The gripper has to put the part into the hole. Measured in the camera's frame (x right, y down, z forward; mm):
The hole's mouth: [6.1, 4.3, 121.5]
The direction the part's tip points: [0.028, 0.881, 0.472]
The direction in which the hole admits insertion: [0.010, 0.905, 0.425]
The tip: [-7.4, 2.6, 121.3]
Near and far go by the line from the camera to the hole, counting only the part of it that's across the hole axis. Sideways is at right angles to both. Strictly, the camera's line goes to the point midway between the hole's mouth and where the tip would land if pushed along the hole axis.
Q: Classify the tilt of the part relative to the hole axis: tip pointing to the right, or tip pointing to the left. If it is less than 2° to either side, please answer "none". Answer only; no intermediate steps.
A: none
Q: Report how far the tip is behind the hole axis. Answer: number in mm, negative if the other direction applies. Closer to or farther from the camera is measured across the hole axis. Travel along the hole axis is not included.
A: +0.6
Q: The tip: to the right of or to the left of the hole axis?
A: Left
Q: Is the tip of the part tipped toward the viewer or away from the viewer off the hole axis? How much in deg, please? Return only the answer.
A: Away, 3.0°
